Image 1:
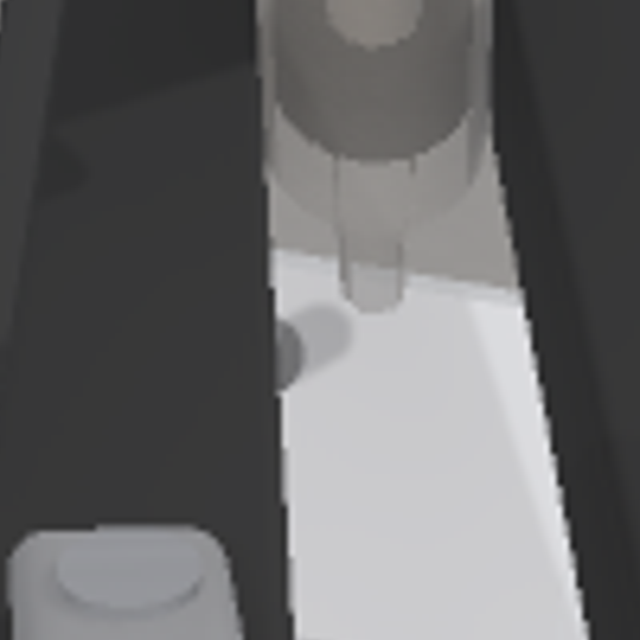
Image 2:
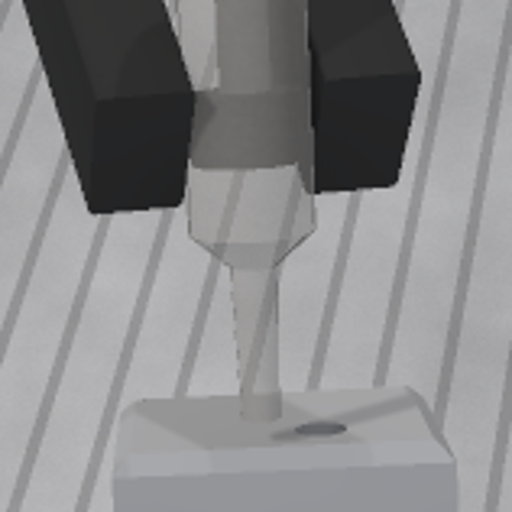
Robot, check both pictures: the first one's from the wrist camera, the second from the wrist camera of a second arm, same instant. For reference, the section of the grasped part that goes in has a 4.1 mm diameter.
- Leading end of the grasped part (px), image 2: [261, 418]
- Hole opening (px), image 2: [320, 429]
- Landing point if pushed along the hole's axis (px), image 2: [262, 443]
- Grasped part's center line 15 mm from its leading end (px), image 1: [373, 146]
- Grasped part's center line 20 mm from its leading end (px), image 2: [250, 192]
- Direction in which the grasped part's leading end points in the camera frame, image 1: [0.10, 0.63, 0.77]
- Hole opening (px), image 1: [259, 354]
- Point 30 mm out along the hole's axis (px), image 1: [242, 77]
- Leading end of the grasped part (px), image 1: [372, 285]
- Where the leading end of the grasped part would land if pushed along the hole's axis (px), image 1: [373, 304]
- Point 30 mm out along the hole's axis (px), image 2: [306, 93]
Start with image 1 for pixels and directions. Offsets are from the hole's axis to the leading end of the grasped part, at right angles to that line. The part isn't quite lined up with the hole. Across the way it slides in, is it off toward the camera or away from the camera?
away
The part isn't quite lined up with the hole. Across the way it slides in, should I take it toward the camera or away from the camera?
toward
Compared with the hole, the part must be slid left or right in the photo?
Left
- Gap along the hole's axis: 0.23 cm
